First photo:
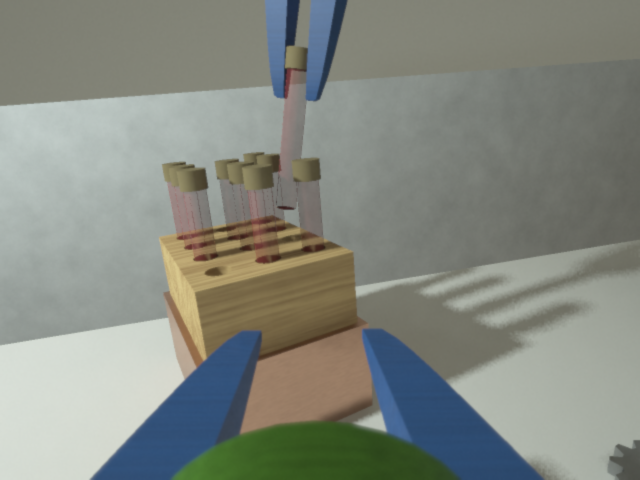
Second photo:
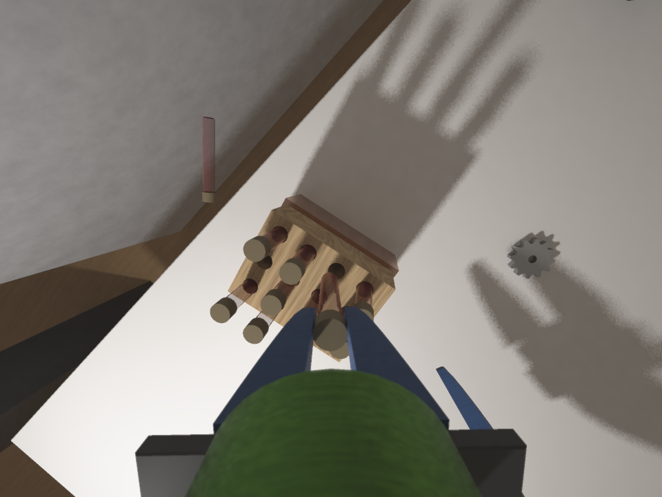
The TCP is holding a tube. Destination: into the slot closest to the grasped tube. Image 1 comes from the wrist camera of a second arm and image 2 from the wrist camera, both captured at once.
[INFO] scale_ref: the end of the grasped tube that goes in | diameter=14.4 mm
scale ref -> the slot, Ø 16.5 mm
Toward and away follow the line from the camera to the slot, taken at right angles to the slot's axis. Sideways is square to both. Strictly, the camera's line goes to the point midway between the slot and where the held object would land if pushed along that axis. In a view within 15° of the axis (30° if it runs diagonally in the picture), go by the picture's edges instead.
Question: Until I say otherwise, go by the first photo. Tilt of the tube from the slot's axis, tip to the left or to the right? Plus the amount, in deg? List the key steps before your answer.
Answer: Tip at (285, 208)
50 mm back along its center line: (292, 135)
If it were straight, that would be at (278, 135)
The difference has a component of 14.0 px to the right
At about 1.49 px/mm, that's 14.0 / 1.49 = 9.4 mm
Its rear end leans asin(9.4 / 50) = 11° that way, so its tip points to the left
Answer: Left, 11°
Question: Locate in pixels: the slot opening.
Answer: (293, 237)
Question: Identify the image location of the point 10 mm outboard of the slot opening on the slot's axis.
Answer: (291, 224)
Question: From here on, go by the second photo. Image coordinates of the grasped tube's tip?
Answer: (329, 280)
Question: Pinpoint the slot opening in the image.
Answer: (336, 271)
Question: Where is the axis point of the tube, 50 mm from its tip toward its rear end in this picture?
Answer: (329, 299)
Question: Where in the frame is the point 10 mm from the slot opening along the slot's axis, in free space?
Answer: (334, 274)
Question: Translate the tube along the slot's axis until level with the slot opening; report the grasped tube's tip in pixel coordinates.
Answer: (333, 271)
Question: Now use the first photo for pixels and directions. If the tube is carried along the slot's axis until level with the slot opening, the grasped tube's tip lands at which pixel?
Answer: (289, 237)
